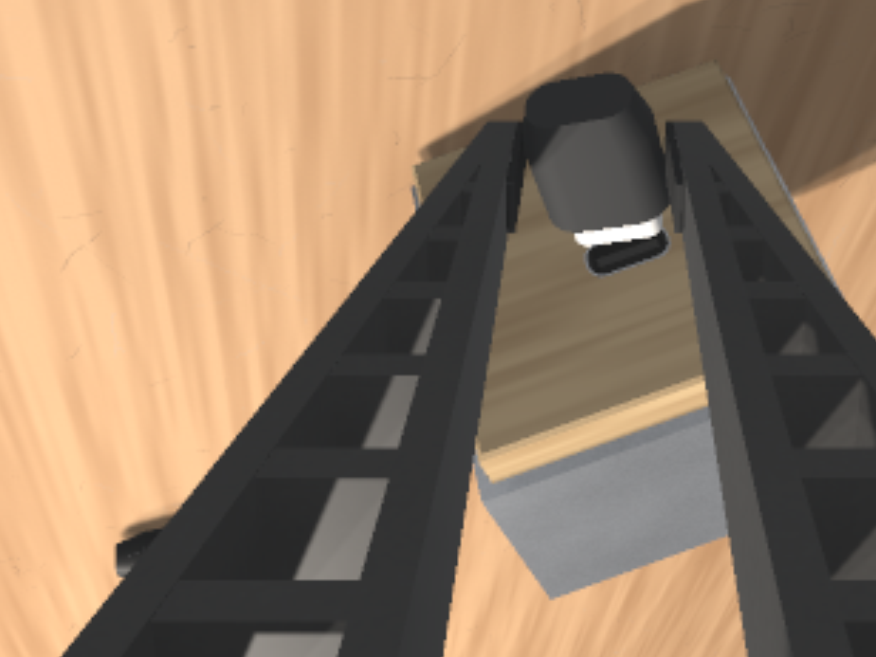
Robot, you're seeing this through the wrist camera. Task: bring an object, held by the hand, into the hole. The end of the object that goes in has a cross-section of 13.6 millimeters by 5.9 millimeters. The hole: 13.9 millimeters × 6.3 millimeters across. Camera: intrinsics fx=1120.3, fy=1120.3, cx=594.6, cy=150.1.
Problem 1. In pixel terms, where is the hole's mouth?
(627,250)
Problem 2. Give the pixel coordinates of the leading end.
(619,227)
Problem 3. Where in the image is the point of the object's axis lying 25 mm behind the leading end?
(581,111)
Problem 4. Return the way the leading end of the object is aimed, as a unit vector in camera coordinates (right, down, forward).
[0.22, 0.68, 0.70]
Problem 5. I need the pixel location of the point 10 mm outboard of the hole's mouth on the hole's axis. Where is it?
(616,216)
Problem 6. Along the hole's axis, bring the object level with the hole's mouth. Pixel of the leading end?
(637,287)
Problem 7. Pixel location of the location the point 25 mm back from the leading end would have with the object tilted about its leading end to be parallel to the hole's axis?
(586,122)
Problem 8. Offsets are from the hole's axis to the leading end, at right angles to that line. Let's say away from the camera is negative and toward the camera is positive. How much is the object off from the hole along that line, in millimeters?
+7.8 mm
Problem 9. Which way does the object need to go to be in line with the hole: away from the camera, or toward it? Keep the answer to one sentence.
It needs to go away from the camera.
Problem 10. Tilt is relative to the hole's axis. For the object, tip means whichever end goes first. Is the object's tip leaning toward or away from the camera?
It's leaning toward the camera.
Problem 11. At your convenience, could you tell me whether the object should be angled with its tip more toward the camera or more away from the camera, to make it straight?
Away
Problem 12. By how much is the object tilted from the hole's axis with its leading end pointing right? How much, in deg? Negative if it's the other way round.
0
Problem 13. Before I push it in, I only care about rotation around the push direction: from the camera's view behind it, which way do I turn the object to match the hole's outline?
Counterclockwise
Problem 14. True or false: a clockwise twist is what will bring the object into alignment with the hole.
False
